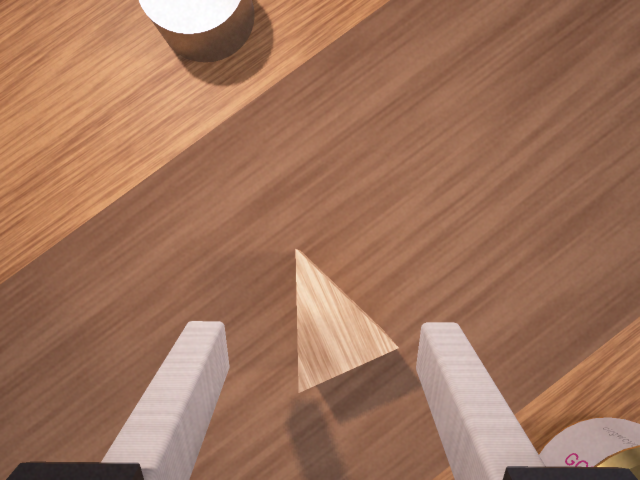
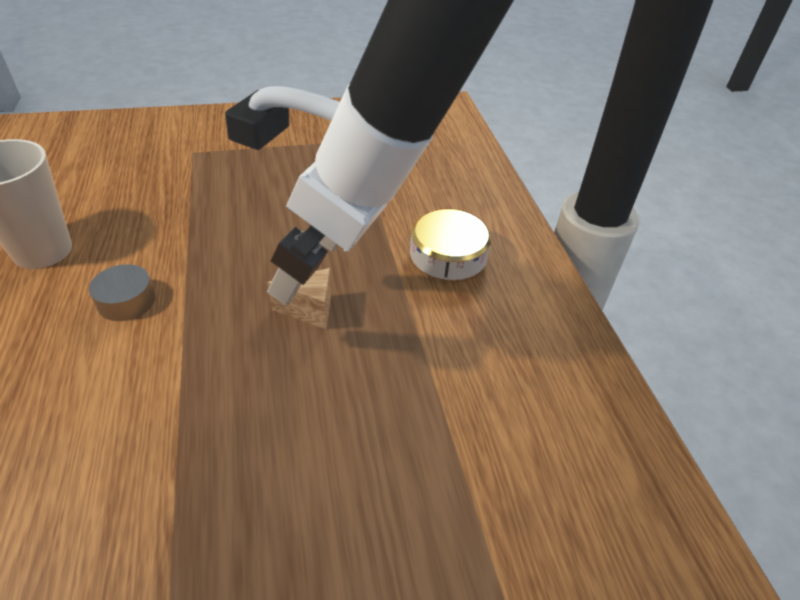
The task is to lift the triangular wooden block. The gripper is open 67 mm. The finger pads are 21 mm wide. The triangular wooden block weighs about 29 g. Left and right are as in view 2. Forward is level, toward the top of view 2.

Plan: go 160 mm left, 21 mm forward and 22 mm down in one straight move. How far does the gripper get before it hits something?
All the way
